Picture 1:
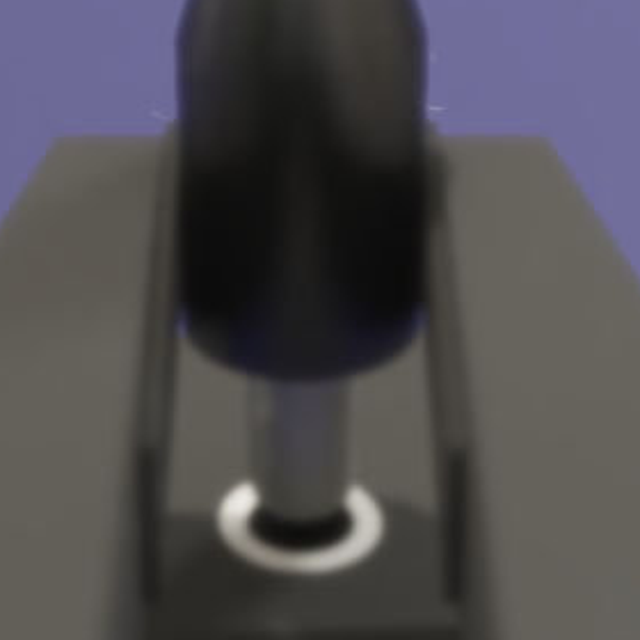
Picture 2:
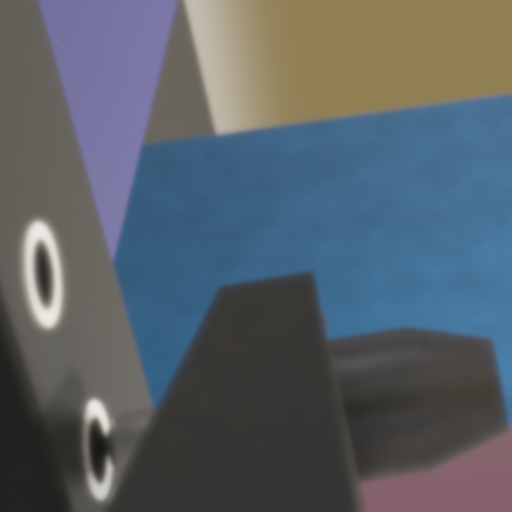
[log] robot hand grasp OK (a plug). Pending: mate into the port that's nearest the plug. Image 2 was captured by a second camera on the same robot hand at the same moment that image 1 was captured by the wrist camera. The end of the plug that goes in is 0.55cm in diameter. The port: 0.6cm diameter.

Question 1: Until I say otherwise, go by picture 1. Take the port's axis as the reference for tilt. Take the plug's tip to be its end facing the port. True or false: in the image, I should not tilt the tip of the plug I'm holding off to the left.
False
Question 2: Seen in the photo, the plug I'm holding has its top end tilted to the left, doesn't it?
Yes
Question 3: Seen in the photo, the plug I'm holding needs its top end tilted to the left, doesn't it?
No
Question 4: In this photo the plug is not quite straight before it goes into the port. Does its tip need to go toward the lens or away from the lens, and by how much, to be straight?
Away from the lens, 2°
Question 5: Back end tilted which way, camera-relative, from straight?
Away from the camera.
